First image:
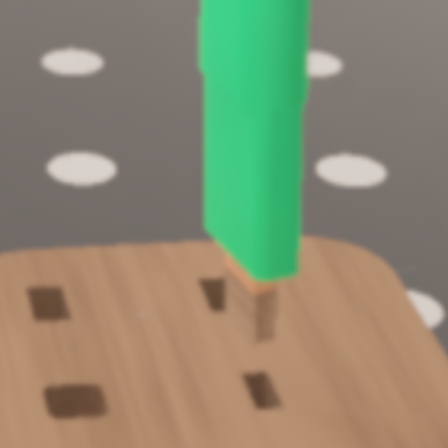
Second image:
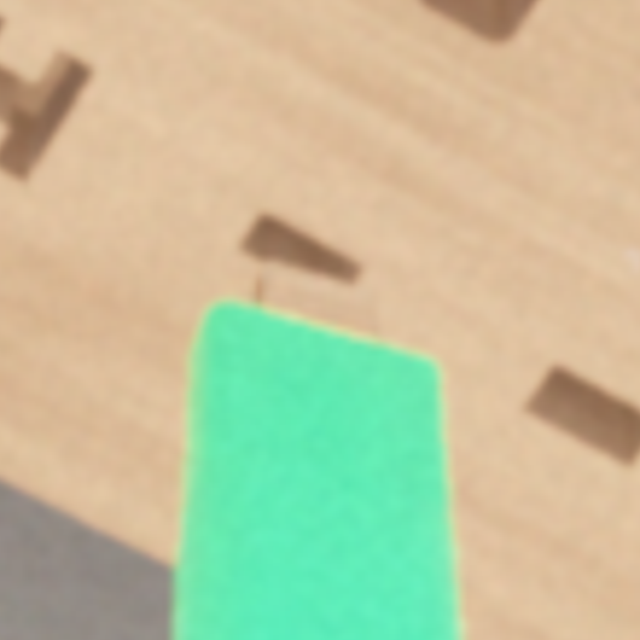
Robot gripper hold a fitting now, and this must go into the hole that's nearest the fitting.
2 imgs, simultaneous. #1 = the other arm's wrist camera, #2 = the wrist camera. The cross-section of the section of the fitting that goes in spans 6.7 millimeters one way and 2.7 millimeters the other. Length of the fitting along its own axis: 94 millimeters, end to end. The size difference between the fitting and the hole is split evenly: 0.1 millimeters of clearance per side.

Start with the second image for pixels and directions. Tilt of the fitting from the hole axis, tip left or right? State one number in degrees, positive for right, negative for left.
-0.7

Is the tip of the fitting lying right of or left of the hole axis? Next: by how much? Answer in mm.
Right, 0.8 mm

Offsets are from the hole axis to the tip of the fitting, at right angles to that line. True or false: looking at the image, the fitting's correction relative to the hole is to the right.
False

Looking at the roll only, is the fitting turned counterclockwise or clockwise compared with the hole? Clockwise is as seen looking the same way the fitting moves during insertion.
Counterclockwise

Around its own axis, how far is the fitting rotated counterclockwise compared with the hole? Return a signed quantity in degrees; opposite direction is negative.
13.0

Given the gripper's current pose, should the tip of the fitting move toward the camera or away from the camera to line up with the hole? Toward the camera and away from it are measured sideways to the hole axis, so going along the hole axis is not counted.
Away

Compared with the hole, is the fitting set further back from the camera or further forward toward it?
Further forward
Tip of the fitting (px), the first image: [250, 326]
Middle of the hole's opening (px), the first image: [262, 390]
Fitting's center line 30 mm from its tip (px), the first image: [253, 61]
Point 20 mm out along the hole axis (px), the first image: [272, 220]
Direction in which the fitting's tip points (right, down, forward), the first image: [0.04, 0.94, 0.35]
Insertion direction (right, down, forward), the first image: [0.00, 0.94, 0.34]
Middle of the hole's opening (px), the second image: [301, 257]
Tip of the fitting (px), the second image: [314, 296]
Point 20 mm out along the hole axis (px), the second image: [297, 426]
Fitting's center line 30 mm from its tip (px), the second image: [318, 552]
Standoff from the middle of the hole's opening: 7.8 mm
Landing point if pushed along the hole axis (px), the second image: [315, 233]
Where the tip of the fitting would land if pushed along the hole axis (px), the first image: [246, 391]
